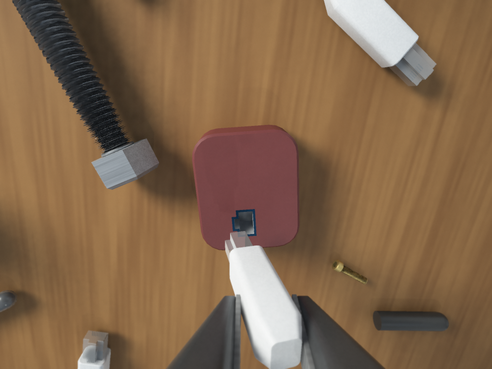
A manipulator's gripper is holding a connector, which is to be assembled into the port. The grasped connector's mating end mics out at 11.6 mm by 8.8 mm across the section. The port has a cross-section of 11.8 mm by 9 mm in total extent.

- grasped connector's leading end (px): (237, 243)
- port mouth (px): (246, 223)
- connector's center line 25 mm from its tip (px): (253, 279)
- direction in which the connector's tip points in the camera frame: [-0.24, -0.31, 0.92]
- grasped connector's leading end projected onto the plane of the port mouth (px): (237, 228)
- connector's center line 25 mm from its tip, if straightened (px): (237, 279)
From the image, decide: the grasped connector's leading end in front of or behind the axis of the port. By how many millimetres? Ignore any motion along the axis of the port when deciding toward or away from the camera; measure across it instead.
behind, 3 mm
